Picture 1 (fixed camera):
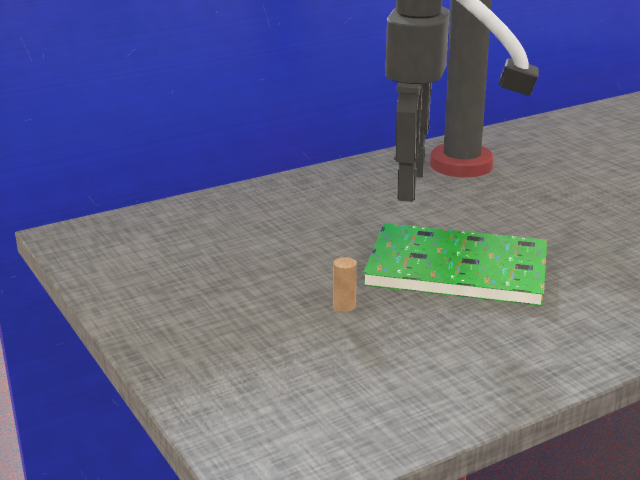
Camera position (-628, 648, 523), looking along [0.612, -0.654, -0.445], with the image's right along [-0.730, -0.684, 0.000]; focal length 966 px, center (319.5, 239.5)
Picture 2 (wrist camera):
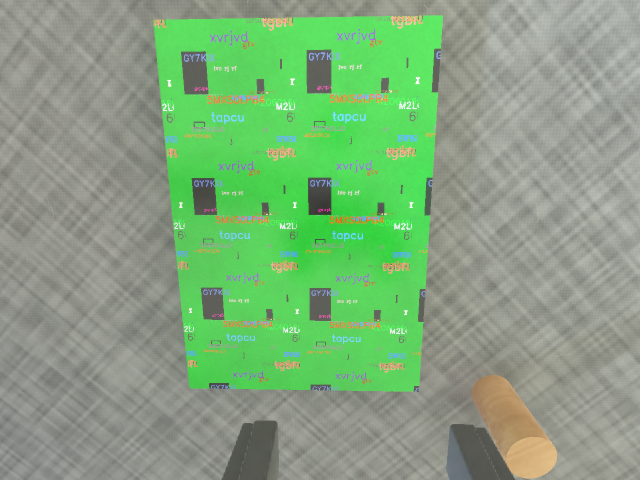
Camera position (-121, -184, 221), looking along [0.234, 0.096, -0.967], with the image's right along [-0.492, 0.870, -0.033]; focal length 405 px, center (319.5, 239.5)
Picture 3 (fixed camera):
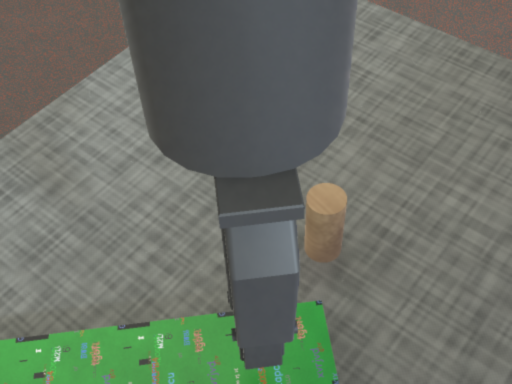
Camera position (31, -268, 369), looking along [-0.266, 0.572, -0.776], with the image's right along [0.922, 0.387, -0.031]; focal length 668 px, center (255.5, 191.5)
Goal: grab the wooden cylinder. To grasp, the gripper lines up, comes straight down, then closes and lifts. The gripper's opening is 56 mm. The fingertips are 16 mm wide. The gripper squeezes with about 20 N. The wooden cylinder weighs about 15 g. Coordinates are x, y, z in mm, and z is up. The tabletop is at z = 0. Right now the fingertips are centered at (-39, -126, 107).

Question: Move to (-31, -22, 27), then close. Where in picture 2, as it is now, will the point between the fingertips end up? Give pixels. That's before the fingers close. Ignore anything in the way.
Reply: (506, 431)

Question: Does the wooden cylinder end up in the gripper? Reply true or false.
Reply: true
